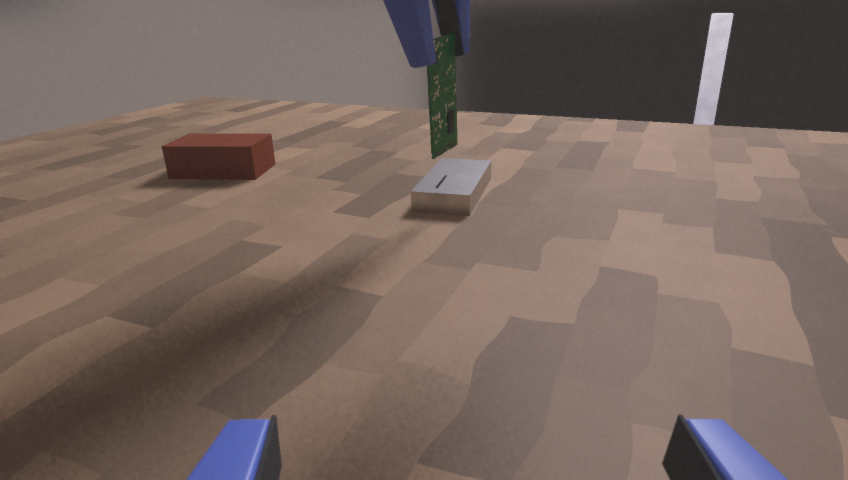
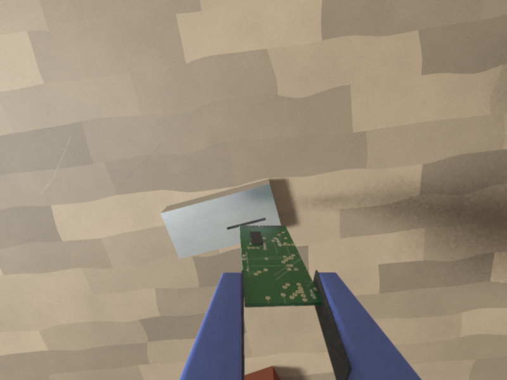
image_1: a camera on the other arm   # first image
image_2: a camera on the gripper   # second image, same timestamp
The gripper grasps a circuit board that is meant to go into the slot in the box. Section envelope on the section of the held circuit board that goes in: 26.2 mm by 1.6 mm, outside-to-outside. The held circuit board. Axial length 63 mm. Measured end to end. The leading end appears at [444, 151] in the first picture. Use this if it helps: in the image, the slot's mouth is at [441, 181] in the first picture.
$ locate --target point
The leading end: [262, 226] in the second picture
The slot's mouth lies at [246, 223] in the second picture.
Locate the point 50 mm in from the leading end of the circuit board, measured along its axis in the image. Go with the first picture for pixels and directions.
[441, 62]
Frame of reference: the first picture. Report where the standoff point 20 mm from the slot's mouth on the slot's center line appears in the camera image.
[441, 149]
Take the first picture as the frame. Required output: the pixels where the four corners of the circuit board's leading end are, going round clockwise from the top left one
[431, 159], [455, 144], [457, 145], [433, 159]
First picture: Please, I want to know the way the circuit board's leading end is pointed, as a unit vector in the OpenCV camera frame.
[0.05, 0.88, 0.48]
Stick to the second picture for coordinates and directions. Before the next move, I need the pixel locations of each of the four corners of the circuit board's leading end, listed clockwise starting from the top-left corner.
[239, 225], [285, 225], [285, 227], [239, 227]
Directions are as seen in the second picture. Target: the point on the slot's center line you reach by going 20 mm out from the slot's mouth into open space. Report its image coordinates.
[245, 238]
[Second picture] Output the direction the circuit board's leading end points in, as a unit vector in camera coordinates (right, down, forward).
[-0.08, -0.28, 0.96]
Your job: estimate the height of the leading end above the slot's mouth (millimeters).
21.8 mm
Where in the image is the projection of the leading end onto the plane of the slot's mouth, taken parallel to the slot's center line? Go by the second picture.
[261, 211]
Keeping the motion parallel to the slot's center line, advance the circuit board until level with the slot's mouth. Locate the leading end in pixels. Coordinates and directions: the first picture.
[445, 188]
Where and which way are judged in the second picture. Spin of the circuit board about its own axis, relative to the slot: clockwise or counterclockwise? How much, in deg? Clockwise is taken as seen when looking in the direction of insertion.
clockwise, 17.9°
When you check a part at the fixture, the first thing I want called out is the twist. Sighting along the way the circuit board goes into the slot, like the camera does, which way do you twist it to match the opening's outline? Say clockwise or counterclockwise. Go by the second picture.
counterclockwise
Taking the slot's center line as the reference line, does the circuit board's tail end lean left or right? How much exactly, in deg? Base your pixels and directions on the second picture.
right, 5.2°
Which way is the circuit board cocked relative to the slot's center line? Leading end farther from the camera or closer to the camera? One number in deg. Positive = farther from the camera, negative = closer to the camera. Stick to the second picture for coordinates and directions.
1.4
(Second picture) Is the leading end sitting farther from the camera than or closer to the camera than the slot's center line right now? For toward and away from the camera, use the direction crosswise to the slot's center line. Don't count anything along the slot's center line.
closer
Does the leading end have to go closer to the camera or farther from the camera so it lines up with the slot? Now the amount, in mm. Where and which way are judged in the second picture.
farther, 8.6 mm
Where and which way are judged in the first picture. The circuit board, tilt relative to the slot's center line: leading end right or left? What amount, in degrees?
right, 1.5°
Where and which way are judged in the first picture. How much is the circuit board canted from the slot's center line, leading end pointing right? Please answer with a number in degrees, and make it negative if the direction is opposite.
1.5
